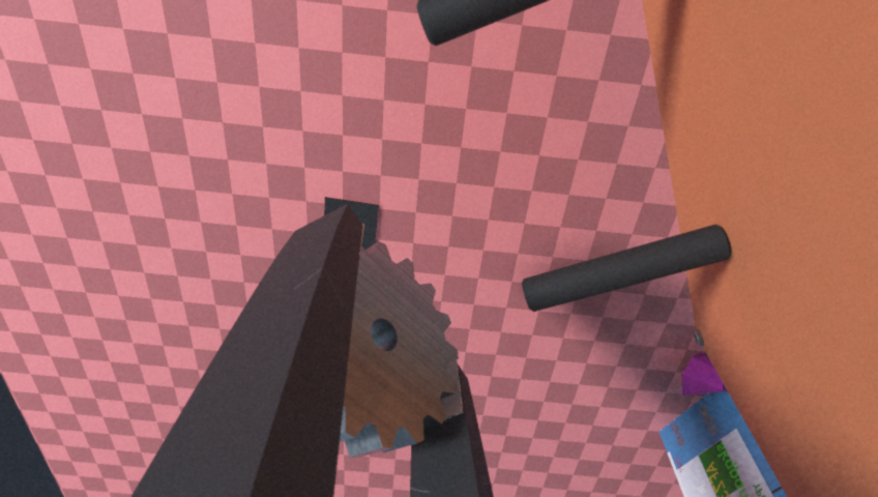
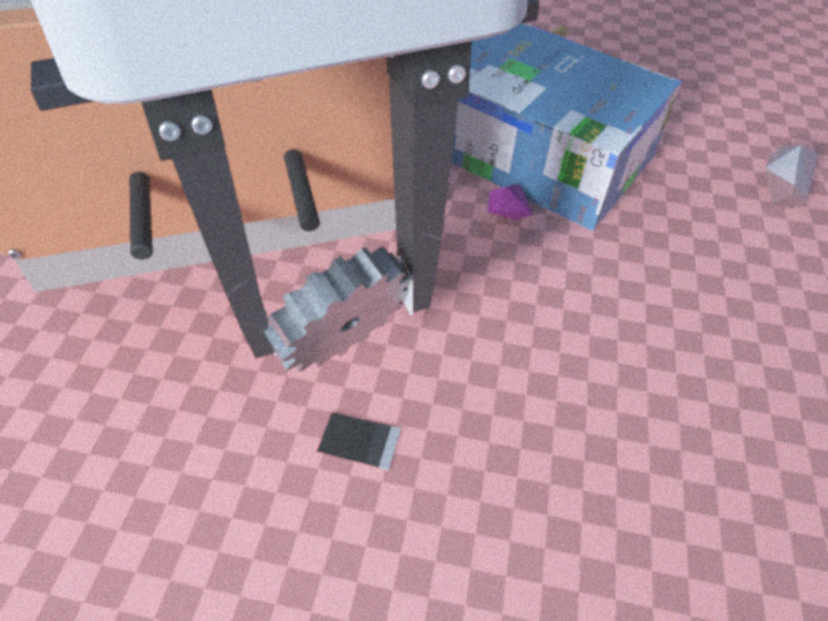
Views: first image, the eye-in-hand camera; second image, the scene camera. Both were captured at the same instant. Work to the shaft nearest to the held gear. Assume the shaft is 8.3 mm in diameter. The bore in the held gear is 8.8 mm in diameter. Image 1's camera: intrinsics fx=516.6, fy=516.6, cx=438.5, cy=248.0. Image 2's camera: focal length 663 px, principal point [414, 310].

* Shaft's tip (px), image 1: [525, 296]
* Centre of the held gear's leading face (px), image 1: [384, 334]
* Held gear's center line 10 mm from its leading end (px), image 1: [360, 346]
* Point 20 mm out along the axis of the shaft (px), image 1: [447, 317]
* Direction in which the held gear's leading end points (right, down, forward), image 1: [0.70, -0.41, -0.58]
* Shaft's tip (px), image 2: [310, 225]
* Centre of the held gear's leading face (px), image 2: [331, 297]
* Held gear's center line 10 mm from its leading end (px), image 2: [345, 318]
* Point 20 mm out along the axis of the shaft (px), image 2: [319, 260]
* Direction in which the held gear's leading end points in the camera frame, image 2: [-0.58, -0.77, 0.28]
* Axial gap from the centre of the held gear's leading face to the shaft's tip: 37.9 mm
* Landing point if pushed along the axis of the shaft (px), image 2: [313, 227]
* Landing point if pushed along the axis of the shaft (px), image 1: [526, 295]

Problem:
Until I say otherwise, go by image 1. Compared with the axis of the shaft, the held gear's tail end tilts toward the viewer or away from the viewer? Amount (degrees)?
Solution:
25° away

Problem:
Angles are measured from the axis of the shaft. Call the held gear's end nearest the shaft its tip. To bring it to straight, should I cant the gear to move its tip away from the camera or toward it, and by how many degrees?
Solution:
Tip away from the camera, 25°

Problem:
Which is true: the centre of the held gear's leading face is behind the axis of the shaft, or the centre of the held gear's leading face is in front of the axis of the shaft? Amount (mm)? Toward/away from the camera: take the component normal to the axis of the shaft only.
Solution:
1.6 mm behind

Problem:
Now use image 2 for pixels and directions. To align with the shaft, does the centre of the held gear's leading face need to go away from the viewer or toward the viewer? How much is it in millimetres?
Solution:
1.4 mm toward

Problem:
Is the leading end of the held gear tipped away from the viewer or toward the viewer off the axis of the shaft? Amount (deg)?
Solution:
17° toward

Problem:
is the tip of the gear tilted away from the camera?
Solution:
no
